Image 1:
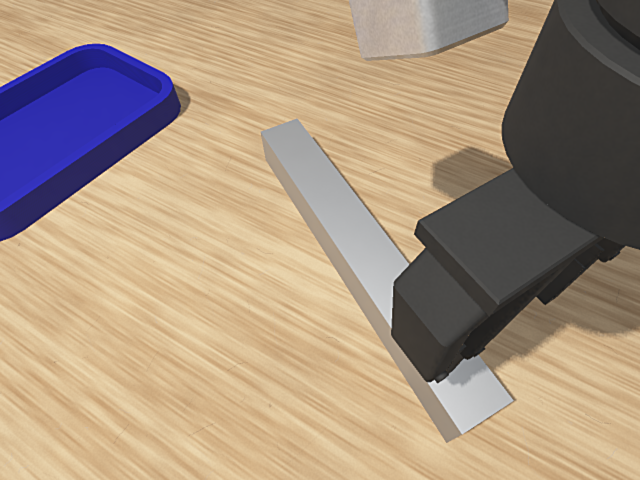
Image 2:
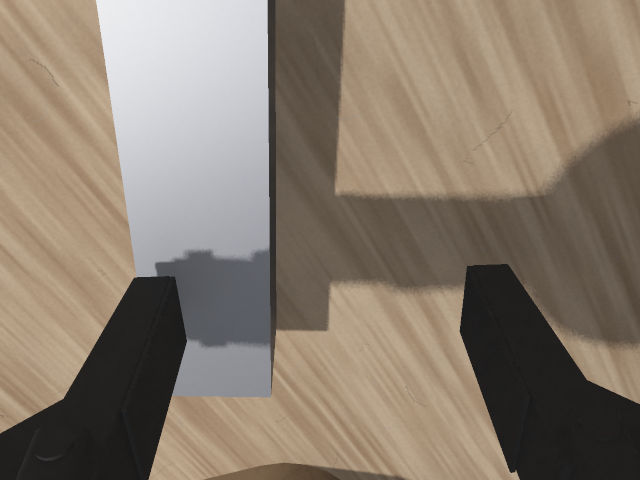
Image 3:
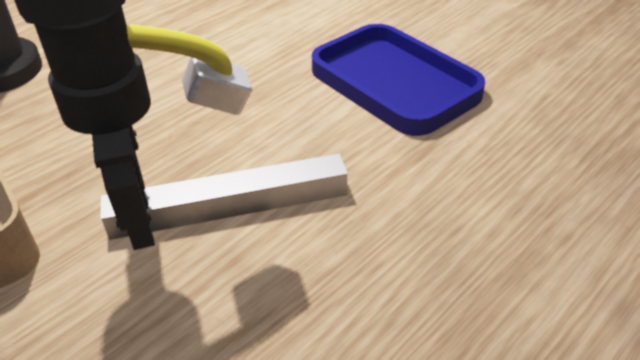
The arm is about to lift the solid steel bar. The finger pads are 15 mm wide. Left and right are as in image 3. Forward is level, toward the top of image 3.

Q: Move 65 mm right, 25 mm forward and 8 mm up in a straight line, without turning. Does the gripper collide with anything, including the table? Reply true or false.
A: false
